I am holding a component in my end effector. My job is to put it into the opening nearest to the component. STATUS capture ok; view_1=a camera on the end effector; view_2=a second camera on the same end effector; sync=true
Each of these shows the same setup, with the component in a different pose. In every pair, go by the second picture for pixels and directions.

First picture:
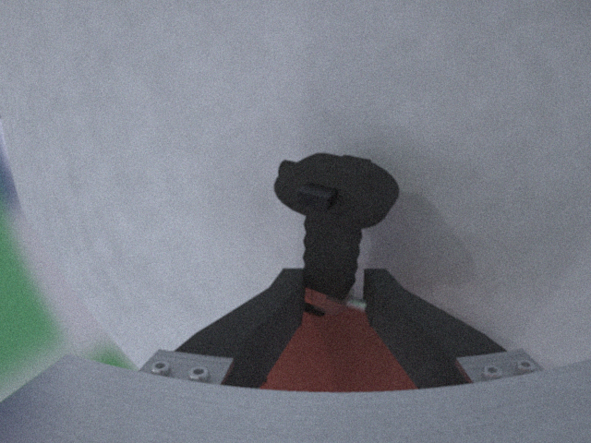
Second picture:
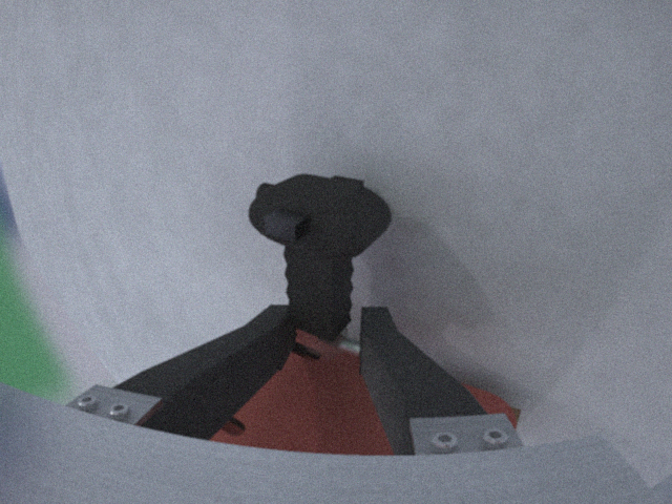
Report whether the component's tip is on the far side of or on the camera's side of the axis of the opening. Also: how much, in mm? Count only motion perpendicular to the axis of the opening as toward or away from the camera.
Camera's side, 6.5 mm

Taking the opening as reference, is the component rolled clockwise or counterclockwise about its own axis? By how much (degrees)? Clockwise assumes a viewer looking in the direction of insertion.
Counterclockwise, 3 degrees

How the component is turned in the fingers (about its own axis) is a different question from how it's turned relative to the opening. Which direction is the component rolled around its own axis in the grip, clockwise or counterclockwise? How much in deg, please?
Clockwise, 26 degrees

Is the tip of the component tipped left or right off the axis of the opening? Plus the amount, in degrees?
Left, 2 degrees

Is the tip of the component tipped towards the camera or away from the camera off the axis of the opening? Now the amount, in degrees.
Away, 2 degrees
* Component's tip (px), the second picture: (320, 353)
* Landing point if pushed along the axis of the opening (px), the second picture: (321, 359)

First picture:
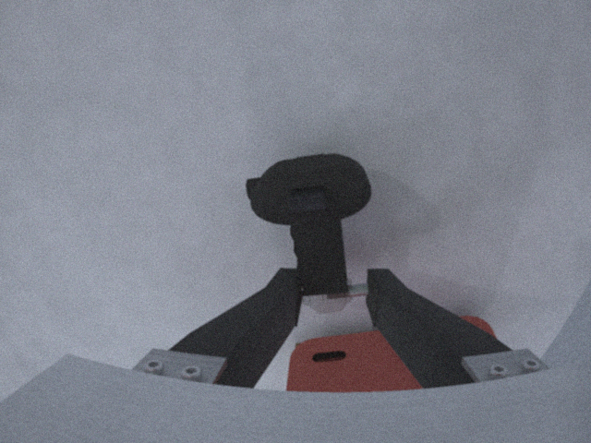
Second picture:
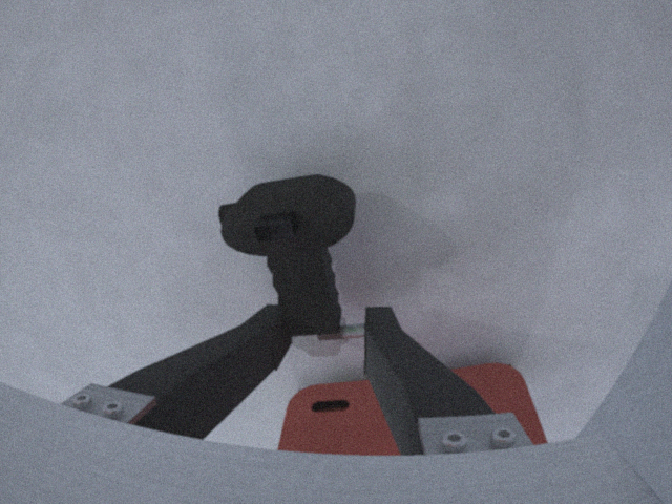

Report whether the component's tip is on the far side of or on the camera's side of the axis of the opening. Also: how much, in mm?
Camera's side, 1.9 mm

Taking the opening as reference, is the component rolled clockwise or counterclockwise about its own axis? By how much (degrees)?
0 degrees

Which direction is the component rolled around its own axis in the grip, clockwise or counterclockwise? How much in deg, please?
0 degrees

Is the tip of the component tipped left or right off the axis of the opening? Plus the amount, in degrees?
Left, 2 degrees
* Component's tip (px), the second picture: (323, 353)
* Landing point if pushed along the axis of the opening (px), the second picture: (340, 405)

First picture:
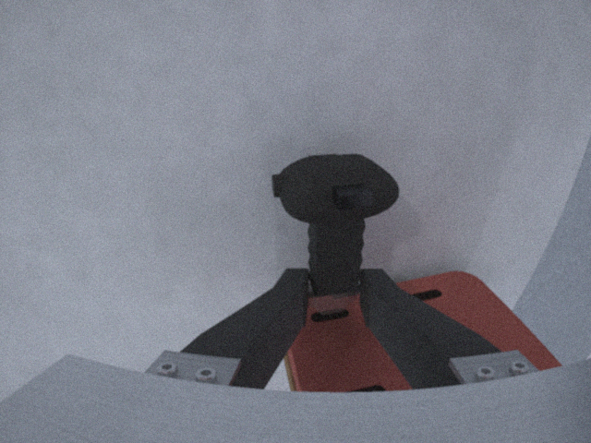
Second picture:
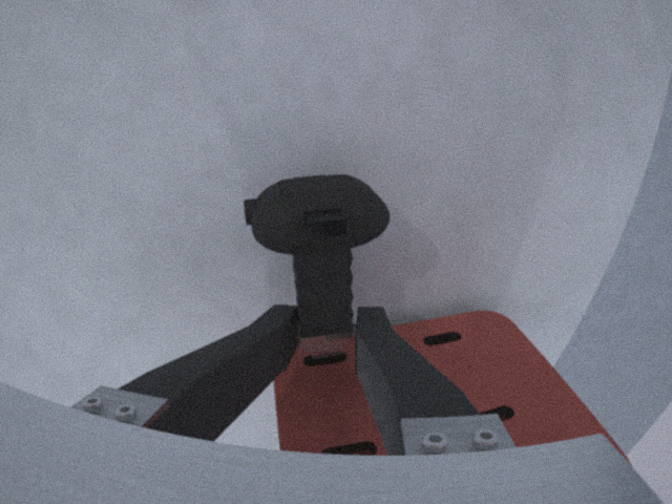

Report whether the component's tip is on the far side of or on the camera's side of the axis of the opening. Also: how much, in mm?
Camera's side, 0.1 mm

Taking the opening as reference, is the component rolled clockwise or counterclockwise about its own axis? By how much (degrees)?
0 degrees

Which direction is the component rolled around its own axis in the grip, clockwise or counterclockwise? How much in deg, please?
Counterclockwise, 15 degrees

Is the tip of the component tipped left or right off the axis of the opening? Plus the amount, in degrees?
0 degrees

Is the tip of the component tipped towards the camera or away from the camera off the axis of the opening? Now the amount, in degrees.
Away, 1 degree
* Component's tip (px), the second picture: (326, 354)
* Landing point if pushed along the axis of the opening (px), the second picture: (327, 359)

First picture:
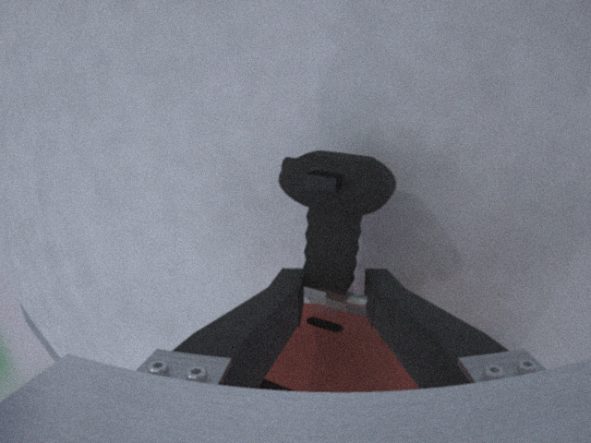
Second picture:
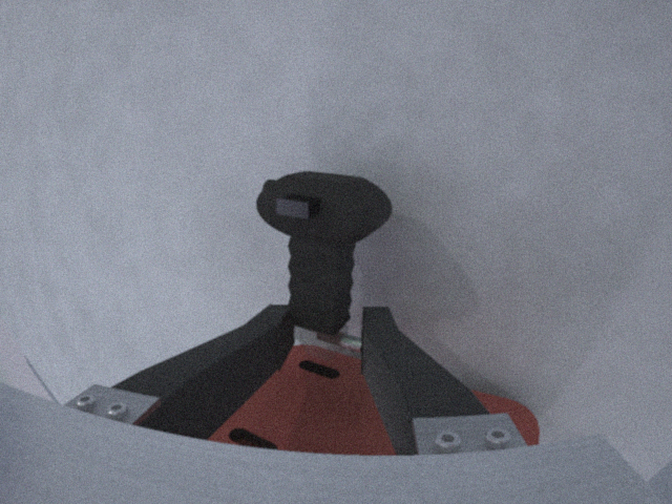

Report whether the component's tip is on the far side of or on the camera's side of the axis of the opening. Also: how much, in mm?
Camera's side, 0.3 mm

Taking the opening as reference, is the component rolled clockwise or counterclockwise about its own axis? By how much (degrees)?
0 degrees

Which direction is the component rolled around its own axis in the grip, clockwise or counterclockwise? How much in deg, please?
Clockwise, 21 degrees

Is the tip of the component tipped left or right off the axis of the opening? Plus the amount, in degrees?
0 degrees

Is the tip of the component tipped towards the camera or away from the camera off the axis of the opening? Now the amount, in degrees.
0 degrees
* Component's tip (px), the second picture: (318, 355)
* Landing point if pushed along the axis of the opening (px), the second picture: (318, 369)
